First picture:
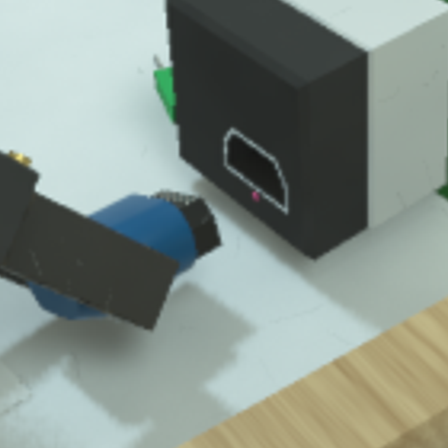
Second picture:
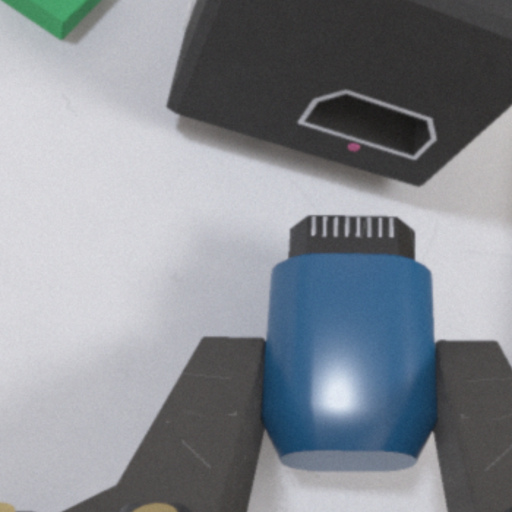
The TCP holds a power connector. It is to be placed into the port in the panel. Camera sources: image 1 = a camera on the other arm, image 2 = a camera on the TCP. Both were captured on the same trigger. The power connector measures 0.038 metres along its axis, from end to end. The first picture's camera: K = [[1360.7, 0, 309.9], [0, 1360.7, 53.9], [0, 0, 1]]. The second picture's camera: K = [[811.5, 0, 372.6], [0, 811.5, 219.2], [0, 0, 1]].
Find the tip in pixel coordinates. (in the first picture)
(189, 215)

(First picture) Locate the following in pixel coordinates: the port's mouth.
(254, 166)

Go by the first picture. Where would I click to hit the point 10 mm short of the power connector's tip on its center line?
(154, 234)

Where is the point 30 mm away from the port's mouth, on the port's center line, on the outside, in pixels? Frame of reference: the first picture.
(149, 224)

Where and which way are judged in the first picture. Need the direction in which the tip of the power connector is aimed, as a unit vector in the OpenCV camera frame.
[0.71, -0.33, 0.62]

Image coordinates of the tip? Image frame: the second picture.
(352, 231)

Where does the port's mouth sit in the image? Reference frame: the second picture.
(373, 123)

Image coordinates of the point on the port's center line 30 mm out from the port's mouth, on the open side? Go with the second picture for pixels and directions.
(354, 283)

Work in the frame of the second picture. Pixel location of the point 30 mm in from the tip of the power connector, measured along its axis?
(349, 407)

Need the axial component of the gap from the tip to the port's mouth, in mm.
19.4 mm

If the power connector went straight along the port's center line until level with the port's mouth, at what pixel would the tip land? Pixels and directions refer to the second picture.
(364, 133)

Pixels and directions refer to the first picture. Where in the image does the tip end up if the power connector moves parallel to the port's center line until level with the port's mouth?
(255, 179)

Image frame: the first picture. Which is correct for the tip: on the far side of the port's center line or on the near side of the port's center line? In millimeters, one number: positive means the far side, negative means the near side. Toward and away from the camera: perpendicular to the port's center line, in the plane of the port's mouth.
2.7

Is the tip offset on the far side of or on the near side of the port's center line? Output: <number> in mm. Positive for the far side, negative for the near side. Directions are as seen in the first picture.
2.7

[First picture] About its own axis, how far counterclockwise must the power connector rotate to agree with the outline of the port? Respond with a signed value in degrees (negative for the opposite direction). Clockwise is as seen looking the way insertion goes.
-22

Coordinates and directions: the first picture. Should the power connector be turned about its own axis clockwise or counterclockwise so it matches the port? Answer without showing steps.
clockwise

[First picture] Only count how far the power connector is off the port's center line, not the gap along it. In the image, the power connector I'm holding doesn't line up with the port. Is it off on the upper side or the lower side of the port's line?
lower

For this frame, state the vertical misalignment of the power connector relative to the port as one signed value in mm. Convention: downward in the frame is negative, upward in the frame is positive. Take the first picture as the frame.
-2.6 mm

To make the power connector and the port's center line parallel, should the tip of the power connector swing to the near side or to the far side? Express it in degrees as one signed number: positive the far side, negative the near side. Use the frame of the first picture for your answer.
-6

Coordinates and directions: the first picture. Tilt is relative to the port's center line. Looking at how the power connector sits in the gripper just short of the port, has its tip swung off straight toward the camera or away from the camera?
Its tip has swung 6° away from the camera.
